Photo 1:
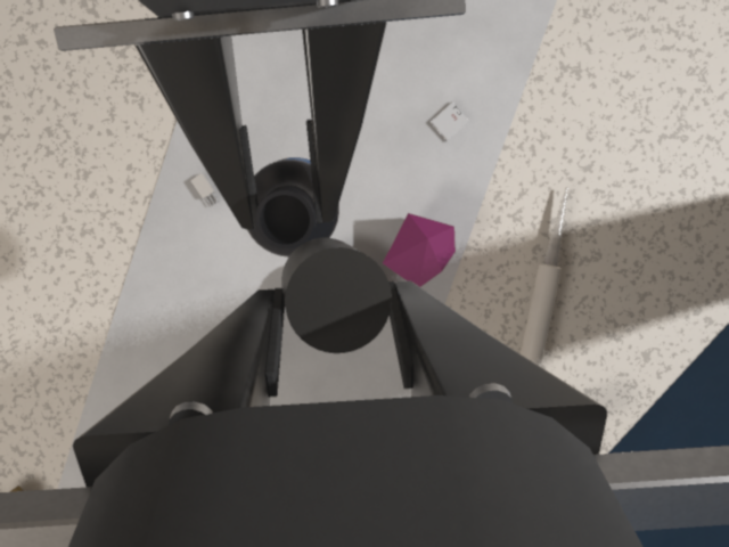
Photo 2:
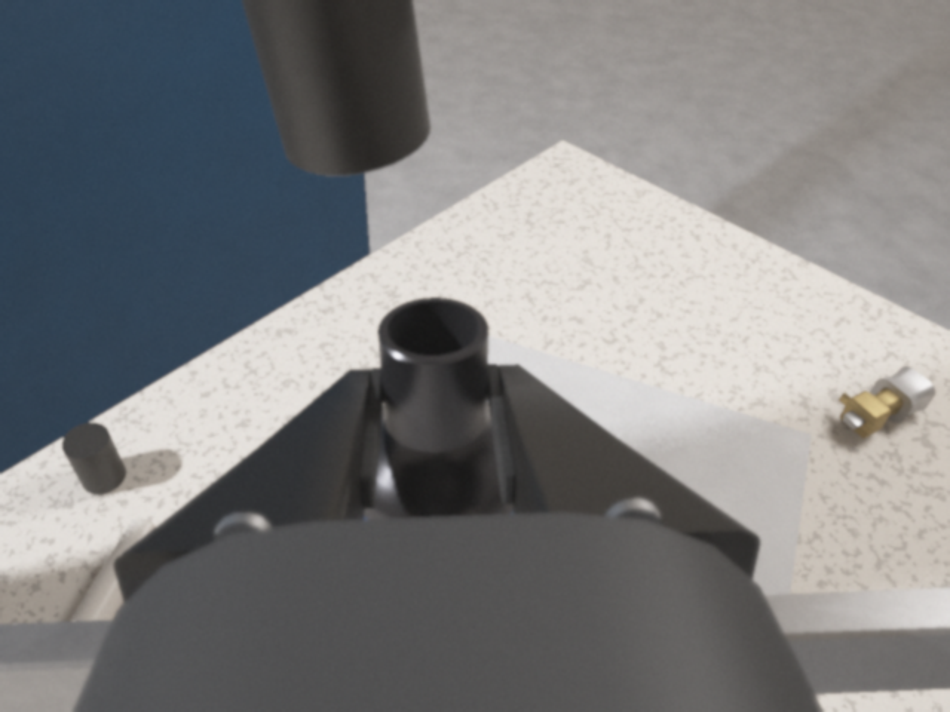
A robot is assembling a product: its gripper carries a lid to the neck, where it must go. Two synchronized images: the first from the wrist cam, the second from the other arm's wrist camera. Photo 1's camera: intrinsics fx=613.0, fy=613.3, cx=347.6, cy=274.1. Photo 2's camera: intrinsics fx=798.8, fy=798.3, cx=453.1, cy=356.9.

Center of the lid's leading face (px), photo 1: (324, 281)
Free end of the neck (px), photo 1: (284, 219)
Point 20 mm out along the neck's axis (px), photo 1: (279, 229)
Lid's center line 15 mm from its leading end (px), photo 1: (331, 290)
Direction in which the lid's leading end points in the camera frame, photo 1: [-0.13, -0.13, 0.98]
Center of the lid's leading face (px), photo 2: (358, 138)
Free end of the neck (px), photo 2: (433, 327)
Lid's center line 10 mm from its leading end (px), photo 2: (343, 70)
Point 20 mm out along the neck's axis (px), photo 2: (429, 208)
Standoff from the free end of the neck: 24.7 mm
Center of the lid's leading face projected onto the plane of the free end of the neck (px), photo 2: (370, 281)
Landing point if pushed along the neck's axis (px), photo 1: (325, 261)
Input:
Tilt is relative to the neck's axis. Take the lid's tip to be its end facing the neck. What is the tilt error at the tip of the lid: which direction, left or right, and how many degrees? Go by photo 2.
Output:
Right, 6°
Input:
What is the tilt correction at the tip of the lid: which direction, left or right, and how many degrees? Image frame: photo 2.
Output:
Left, 6°
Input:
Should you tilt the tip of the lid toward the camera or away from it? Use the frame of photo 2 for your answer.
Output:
toward
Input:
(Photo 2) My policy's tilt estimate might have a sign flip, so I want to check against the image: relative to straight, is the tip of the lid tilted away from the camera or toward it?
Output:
The tip is tilted away from the camera.
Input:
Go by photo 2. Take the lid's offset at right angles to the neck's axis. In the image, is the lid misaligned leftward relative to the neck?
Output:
Yes
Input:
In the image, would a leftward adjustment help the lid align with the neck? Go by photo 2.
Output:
No
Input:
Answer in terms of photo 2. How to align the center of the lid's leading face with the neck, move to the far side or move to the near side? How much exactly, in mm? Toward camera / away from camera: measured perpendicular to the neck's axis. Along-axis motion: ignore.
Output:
13.4 mm to the near side
